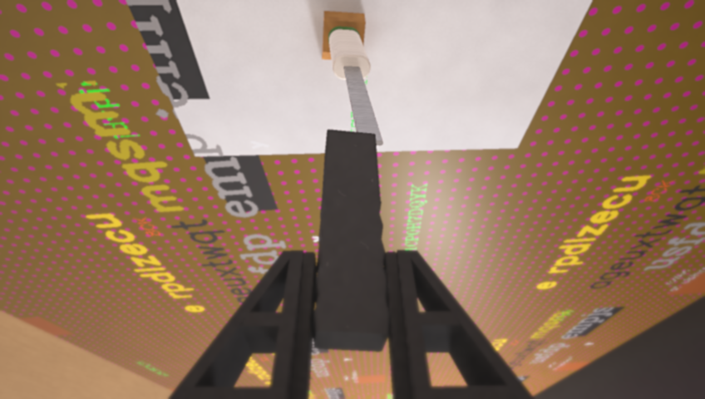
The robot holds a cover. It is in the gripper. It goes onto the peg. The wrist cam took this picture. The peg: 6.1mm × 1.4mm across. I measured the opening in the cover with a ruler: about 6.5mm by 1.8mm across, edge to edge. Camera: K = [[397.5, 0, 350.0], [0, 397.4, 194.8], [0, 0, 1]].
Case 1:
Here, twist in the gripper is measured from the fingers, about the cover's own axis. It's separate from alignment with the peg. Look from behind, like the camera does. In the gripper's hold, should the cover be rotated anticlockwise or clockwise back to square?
It should be rotated anticlockwise by 7 degrees.
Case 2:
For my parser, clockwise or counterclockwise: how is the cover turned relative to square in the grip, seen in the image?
clockwise
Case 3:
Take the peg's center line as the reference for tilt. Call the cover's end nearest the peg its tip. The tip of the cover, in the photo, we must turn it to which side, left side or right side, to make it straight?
left
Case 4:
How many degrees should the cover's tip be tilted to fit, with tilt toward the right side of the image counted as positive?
-6°
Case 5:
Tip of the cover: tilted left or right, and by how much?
Right by 6°
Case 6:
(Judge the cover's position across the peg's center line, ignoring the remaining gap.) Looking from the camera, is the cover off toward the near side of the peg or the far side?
Near side
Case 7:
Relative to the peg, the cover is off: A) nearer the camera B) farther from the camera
A
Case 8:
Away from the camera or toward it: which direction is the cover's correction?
Away from the camera.
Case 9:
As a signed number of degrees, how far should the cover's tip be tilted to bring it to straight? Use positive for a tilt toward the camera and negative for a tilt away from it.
-10°
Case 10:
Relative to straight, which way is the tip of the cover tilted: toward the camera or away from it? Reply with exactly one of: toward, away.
toward
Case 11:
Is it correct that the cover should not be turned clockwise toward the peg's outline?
Yes
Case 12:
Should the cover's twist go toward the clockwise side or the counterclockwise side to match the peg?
counterclockwise
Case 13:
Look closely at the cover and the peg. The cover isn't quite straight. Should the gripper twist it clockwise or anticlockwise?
anticlockwise
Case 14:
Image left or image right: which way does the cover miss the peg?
Image left
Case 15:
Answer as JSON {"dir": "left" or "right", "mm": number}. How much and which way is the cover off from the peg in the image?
{"dir": "left", "mm": 4.8}
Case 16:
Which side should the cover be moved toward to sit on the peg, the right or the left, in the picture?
right
